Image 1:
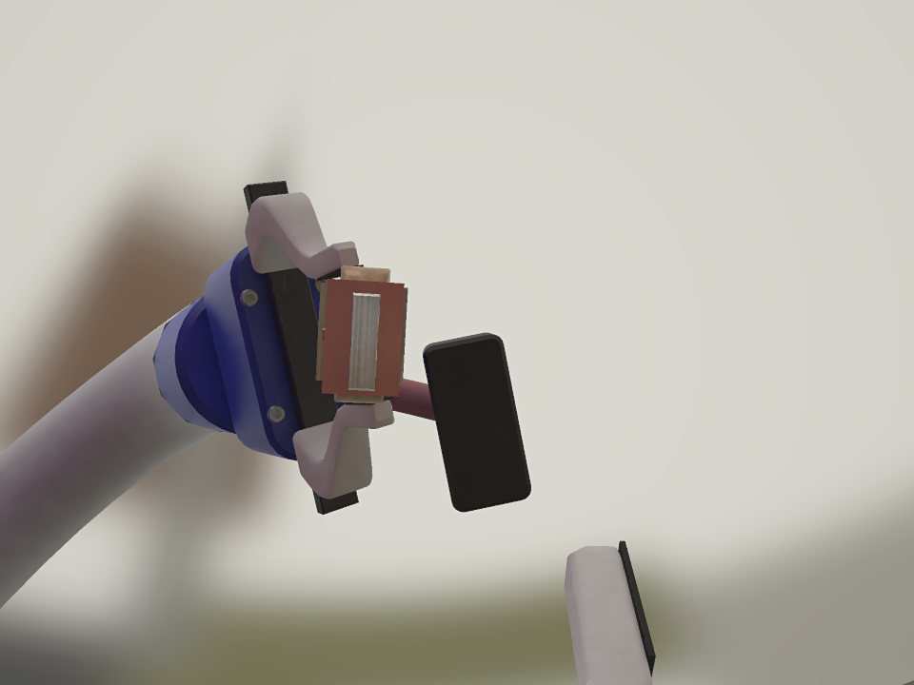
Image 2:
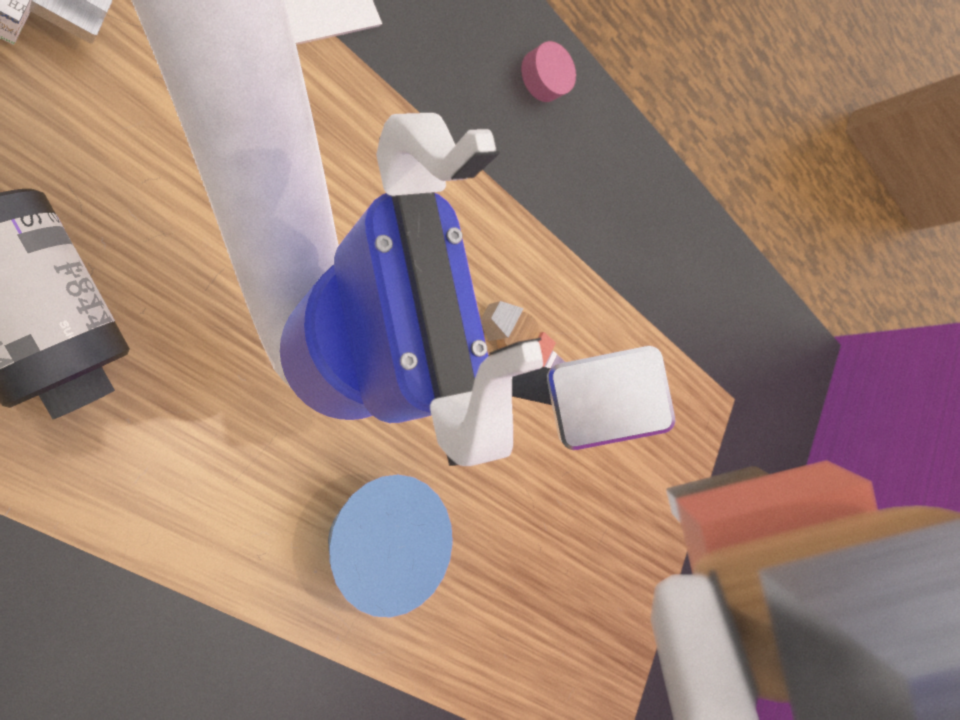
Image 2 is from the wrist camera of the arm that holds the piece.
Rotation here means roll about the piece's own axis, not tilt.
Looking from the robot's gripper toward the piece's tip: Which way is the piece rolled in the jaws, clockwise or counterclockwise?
Counterclockwise
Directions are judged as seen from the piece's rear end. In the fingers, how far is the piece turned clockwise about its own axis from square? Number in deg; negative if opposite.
-16
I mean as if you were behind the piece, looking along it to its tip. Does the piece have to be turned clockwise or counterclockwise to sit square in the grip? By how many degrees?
16° clockwise
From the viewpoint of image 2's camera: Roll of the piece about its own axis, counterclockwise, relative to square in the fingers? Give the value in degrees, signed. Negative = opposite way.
16
